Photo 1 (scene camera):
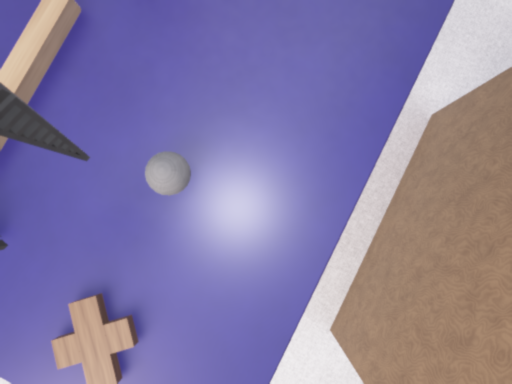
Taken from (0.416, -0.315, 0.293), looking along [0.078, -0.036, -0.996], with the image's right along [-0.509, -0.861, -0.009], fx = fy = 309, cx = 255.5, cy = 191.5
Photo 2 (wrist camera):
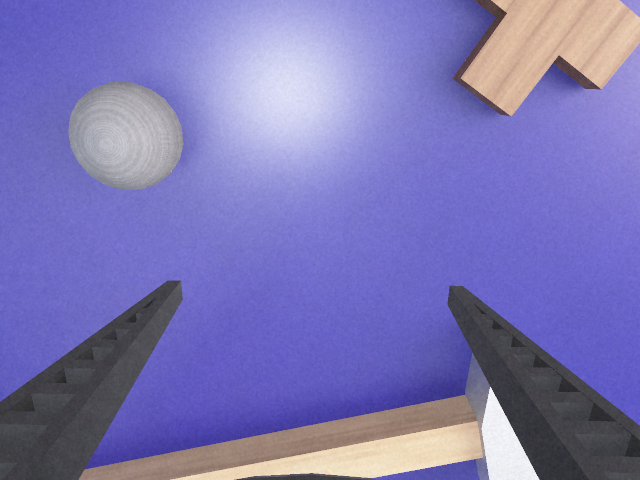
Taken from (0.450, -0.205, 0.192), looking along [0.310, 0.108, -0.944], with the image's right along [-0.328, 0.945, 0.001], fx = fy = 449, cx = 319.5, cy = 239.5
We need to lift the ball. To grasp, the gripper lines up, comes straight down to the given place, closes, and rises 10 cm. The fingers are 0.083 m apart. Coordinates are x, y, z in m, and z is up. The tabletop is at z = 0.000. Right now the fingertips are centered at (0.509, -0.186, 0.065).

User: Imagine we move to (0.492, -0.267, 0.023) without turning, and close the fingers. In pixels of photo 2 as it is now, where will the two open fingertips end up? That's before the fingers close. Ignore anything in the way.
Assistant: (10, 136) and (236, 141)

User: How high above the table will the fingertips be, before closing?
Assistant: 0.023 m

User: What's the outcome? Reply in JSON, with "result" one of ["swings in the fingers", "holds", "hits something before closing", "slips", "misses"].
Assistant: {"result": "holds"}

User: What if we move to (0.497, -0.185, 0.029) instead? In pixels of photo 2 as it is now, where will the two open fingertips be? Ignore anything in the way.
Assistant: (219, 223) and (437, 228)

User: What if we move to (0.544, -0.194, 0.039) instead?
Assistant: (158, 333) and (372, 337)

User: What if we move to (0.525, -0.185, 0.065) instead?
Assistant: (171, 334) and (428, 339)
